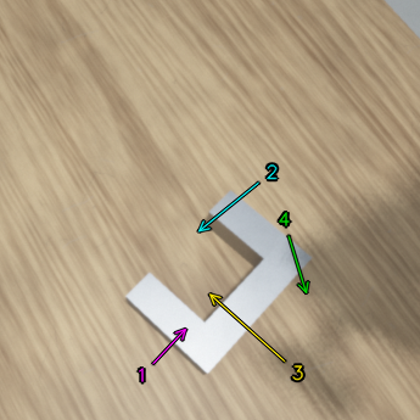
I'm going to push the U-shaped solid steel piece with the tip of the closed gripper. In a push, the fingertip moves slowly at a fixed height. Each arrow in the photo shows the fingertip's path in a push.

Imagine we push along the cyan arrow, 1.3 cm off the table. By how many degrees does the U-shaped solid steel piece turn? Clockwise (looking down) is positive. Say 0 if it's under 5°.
-21
